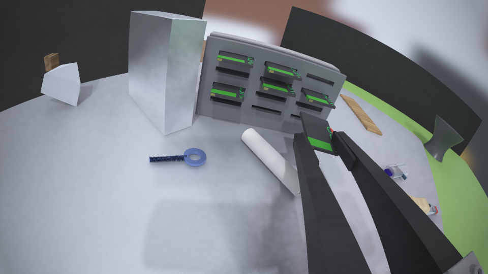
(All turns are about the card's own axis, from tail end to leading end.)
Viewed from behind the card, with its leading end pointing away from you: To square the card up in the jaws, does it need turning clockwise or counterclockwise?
Counterclockwise
